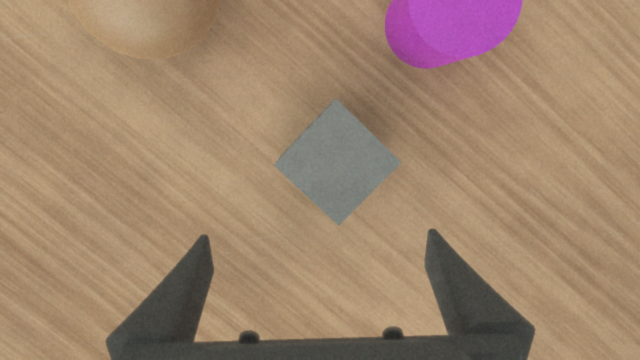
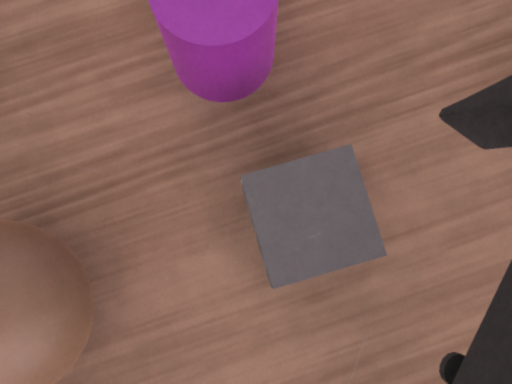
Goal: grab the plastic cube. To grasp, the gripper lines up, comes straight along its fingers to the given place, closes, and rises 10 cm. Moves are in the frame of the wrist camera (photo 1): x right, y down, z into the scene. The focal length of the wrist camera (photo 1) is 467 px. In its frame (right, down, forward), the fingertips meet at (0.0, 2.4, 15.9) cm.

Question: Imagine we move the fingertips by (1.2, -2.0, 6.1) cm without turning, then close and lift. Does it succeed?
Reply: No.

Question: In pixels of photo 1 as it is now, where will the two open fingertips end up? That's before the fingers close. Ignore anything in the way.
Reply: (267, 189) and (422, 185)

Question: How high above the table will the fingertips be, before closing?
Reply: 5.3 cm

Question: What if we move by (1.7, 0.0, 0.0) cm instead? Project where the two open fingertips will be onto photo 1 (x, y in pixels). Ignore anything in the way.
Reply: (262, 253) and (476, 247)

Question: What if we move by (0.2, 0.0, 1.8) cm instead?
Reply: (228, 245) and (420, 240)

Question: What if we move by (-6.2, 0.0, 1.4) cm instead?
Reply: (53, 247) and (250, 242)

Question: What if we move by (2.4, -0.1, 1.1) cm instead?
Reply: (285, 245) and (486, 240)

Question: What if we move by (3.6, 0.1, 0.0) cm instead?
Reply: (316, 257) and (530, 251)

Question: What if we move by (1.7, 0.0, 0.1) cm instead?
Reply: (261, 251) and (474, 245)
